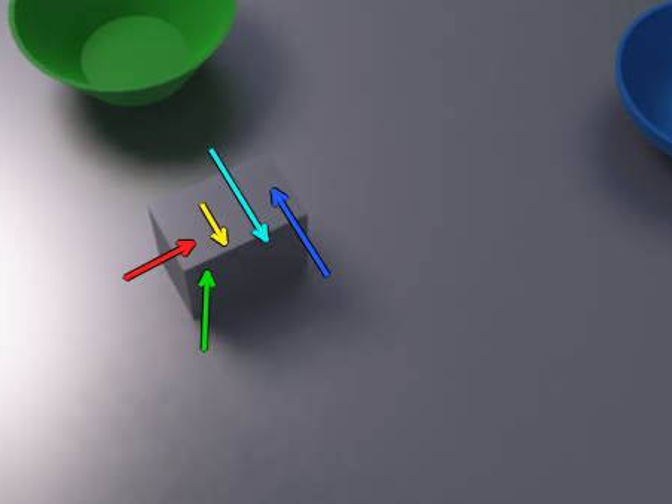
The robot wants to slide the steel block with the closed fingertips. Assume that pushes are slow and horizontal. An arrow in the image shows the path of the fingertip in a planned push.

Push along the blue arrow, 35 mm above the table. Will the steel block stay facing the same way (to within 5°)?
No.
